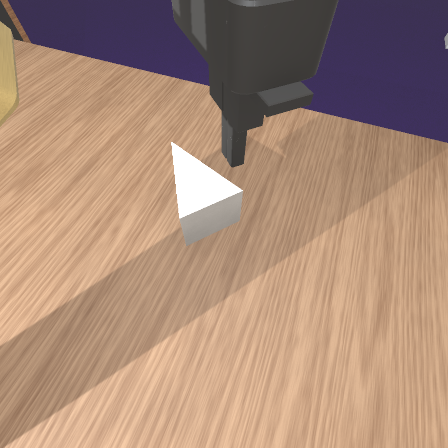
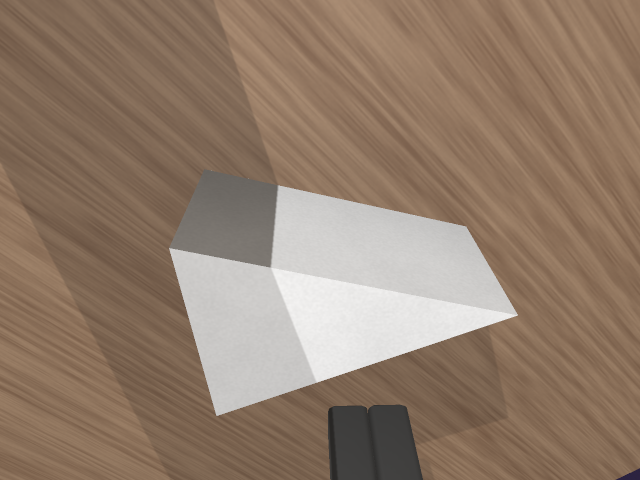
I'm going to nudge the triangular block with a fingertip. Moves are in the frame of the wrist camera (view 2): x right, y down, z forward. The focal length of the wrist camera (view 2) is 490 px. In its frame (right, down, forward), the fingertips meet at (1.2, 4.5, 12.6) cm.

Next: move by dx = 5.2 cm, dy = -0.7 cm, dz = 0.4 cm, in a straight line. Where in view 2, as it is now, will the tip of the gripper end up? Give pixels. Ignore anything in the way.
(559, 382)

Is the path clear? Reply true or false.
true

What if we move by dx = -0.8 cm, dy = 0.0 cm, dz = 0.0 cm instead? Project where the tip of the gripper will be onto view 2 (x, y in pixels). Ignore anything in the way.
(333, 415)
